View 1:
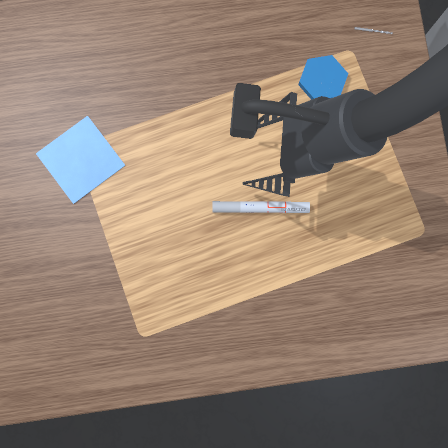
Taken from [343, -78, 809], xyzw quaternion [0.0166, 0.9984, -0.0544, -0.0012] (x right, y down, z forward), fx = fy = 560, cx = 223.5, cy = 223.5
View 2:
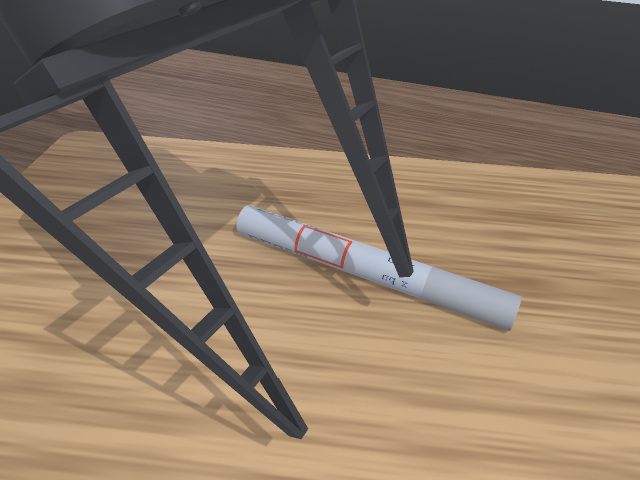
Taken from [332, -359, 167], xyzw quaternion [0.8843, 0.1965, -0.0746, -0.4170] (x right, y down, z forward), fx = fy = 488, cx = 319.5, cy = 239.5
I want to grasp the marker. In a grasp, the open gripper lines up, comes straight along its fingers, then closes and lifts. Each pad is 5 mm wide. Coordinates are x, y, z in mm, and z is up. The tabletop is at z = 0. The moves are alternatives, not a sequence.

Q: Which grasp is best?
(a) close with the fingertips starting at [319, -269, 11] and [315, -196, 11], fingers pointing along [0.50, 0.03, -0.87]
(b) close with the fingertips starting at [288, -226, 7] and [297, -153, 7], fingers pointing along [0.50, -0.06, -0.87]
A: (b)

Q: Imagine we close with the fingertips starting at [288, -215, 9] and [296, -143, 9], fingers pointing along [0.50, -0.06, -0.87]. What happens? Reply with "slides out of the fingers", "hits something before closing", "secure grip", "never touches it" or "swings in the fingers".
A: secure grip

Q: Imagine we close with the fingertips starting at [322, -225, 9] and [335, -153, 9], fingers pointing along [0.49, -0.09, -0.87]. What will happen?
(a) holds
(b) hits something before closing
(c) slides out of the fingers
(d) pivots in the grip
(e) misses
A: a

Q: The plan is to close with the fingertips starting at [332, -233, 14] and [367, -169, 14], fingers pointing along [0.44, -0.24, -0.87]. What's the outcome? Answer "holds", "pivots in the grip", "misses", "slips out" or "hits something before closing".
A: slips out
